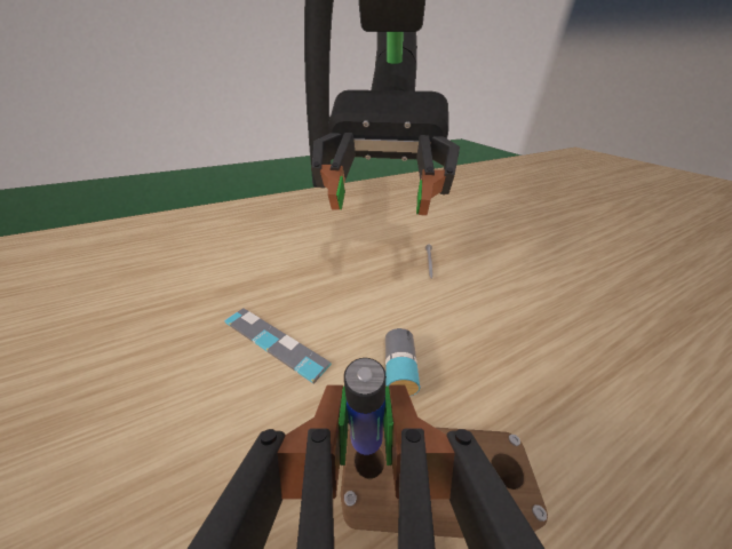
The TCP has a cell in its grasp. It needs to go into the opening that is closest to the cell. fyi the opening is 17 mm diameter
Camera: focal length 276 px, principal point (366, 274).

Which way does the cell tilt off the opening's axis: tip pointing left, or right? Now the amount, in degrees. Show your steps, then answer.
Tip at (366, 436)
50 mm back along its center line: (364, 375)
If it were straight, that would be at (368, 371)
The difference has a component of 3.8 px left
At about 2.98 px/mm, that's 3.8 / 2.98 = 1.3 mm
Its upper end leans asin(1.3 / 50) = 1° that way, so its tip points right
So: 1° right
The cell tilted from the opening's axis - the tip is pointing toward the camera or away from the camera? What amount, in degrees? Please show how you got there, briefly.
If it were straight, the cell would be seen about 22° from end-on
It's seen about 21° from end-on
Its upper end leans 22 - 21 = 1° toward the camera, so its tip points away from the camera
So: 1° away
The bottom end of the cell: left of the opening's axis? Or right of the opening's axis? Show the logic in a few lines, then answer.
Tip at (366, 436), opening at (369, 460)
Gap along the axis ≈ 45.1 mm
Pushed straight in, it lands at (365, 473)
Its miss has a component of 3.6 px left
Scale that way ≈ 1.81 px/mm
Offset = 3.6 / 1.81 = 2.0 mm
So: left
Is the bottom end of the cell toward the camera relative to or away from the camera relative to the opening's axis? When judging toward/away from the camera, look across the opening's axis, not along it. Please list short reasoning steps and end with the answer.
Tip at (366, 436), opening at (369, 460)
Gap along the axis ≈ 45.1 mm
Pushed straight in, it lands at (365, 473)
Its miss has a component of 13.4 px toward the camera
Scale that way ≈ 2.09 px/mm
Offset = 13.4 / 2.09 = 6.4 mm
So: toward
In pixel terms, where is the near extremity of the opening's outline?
(369, 478)
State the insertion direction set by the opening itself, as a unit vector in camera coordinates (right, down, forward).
[-0.01, 0.80, 0.60]
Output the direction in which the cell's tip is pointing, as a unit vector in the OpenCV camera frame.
[0.01, 0.78, 0.63]
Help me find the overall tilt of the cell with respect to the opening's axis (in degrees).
2
